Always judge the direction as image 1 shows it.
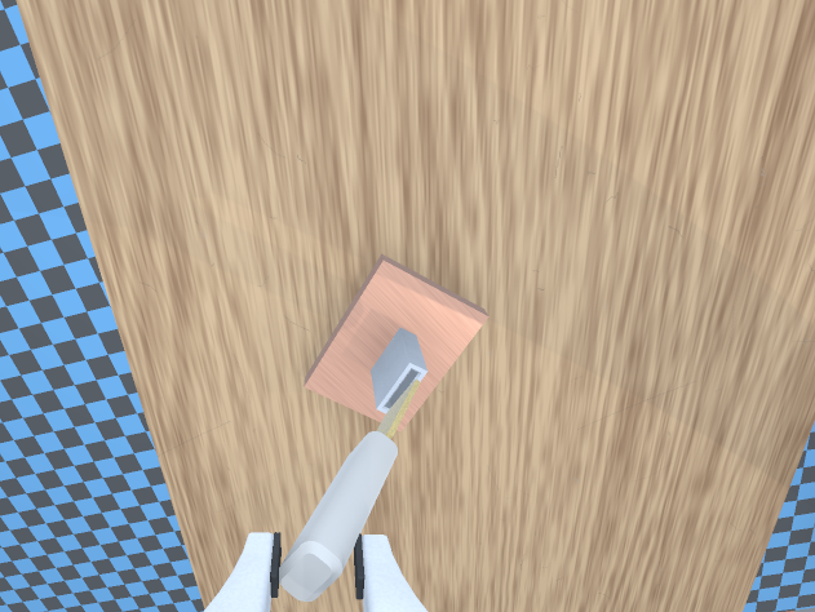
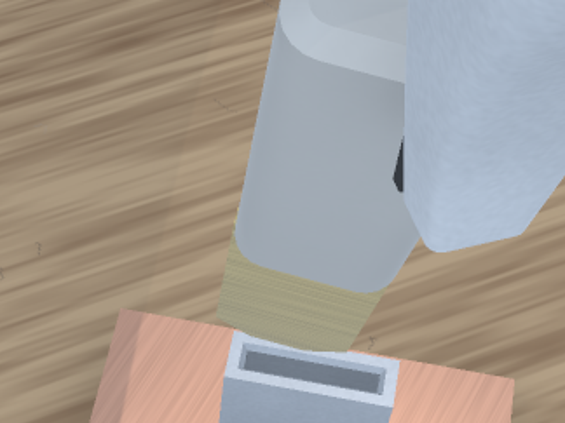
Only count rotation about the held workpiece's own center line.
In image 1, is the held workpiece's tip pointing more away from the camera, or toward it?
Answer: Away
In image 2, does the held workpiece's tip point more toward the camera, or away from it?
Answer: Away
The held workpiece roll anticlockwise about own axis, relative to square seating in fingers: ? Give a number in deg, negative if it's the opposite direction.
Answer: -33
